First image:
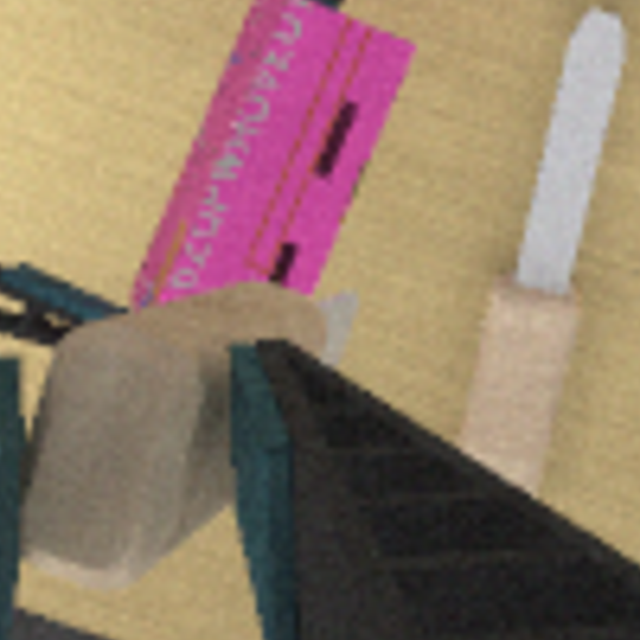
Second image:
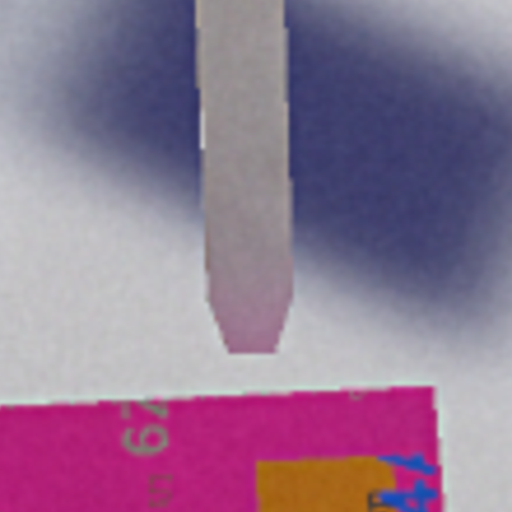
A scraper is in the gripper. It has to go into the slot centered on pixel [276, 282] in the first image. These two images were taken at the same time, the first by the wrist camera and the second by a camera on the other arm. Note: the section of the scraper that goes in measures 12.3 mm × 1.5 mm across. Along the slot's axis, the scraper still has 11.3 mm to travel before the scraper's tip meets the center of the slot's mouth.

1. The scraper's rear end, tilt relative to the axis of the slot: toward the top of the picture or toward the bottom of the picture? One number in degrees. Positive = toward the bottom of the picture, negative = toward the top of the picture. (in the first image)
-6.1
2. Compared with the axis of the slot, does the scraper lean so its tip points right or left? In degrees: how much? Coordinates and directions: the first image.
right, 15.5 degrees
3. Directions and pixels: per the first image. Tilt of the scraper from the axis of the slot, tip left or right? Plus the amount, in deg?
right, 15.5 degrees
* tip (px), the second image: [252, 353]
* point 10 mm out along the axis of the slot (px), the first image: [281, 293]
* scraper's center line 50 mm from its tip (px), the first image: [294, 354]
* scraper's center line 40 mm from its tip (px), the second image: [242, 68]
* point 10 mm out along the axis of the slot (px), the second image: [254, 343]
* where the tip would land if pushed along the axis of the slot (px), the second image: [256, 431]
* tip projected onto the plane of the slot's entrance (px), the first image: [340, 312]
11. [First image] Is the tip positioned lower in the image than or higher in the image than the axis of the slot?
lower
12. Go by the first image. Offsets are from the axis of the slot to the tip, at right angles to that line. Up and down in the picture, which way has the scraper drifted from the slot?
Down
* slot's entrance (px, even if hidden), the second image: [258, 416]
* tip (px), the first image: [349, 325]
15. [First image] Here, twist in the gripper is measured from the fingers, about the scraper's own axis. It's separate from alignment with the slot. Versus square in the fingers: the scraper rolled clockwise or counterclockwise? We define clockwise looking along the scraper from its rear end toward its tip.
clockwise
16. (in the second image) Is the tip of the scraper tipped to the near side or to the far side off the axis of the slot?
far side
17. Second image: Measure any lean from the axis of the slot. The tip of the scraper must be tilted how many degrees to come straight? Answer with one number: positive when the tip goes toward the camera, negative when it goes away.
+16.7°
